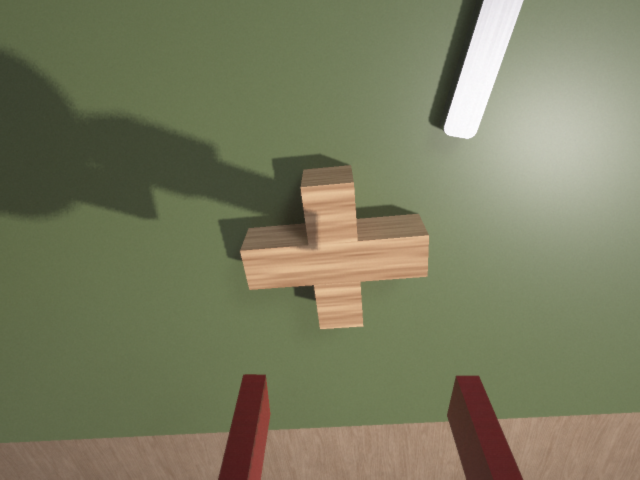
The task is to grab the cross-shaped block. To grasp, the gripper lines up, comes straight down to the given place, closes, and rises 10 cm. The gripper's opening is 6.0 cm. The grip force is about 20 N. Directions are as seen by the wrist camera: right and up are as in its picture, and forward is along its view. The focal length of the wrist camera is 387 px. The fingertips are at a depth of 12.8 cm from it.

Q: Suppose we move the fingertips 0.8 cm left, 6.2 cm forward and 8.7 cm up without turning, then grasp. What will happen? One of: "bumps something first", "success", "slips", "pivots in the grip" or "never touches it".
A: success

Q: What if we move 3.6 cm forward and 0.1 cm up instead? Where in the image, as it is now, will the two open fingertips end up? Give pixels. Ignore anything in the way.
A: (279, 357) and (421, 358)

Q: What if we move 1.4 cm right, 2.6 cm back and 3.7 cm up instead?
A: (308, 293) and (538, 293)

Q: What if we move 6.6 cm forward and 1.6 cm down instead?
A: (286, 371) and (405, 372)

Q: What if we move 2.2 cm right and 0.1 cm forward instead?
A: (335, 392) and (517, 393)

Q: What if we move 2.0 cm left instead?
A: (207, 393) and (389, 394)

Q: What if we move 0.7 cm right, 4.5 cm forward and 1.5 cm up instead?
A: (296, 320) and (431, 321)

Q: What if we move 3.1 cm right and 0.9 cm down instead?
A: (363, 419) and (546, 420)
